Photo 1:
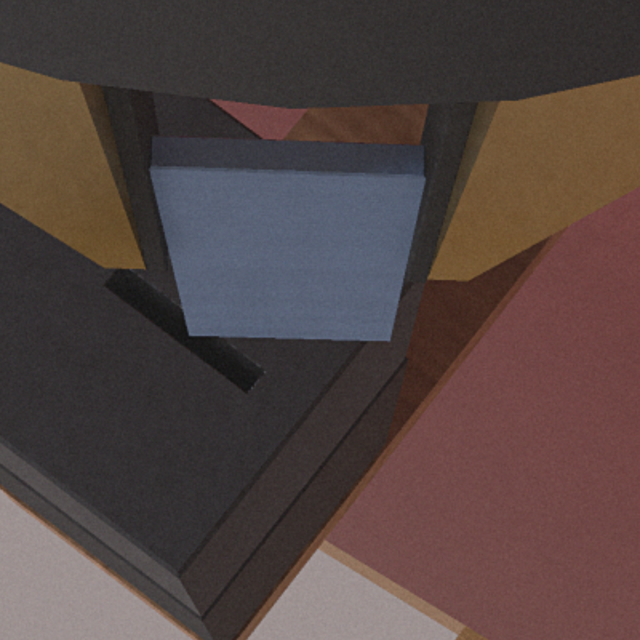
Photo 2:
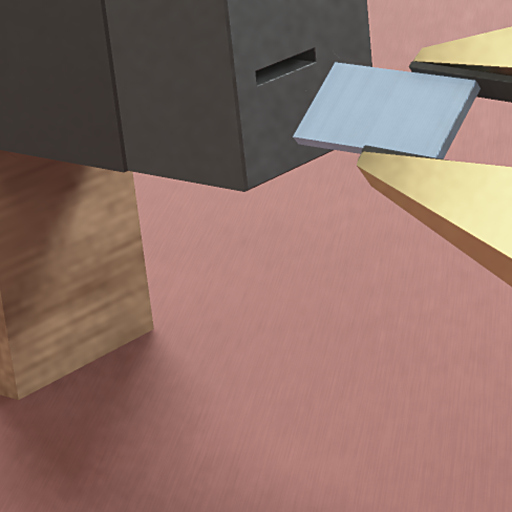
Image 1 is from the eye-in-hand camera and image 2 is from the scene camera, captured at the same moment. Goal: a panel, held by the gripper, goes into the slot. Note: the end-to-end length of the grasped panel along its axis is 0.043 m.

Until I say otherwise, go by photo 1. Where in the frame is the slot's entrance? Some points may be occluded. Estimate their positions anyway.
[184, 327]

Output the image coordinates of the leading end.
[290, 326]

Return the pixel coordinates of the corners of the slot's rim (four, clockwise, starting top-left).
[122, 263], [264, 370], [247, 392], [104, 285]

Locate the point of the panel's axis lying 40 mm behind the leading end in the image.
[288, 170]

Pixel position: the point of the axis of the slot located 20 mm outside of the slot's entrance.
[170, 270]

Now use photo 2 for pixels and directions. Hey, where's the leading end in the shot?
[316, 102]

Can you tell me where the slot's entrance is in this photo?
[286, 66]

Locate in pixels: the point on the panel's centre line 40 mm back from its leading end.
[449, 122]

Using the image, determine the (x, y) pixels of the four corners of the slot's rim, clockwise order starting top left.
[255, 71], [314, 48], [316, 62], [257, 85]

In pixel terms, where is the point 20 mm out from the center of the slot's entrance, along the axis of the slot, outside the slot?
[347, 74]

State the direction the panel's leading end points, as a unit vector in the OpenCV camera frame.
[-0.83, -0.17, 0.54]

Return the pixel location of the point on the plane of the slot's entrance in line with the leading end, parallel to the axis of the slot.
[248, 92]

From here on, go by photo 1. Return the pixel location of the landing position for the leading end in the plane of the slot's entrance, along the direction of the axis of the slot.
[290, 382]

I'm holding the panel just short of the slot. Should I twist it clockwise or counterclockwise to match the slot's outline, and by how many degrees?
Clockwise, 36 degrees.

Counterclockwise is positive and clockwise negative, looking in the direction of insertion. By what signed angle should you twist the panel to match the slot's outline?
-36°

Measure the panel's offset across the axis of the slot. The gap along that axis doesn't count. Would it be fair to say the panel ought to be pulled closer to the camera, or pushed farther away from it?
pushed

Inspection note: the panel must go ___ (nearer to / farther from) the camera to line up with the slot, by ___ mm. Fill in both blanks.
Farther from, 9.2 mm

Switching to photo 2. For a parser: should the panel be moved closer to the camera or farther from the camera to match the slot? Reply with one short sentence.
It should be moved farther from the camera.

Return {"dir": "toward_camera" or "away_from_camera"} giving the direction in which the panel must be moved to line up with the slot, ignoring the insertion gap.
{"dir": "away_from_camera"}

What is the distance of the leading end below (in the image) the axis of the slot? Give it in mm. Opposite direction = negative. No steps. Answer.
+8.0

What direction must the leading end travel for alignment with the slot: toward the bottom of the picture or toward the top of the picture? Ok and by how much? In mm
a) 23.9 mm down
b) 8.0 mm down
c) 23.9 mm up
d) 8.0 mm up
d
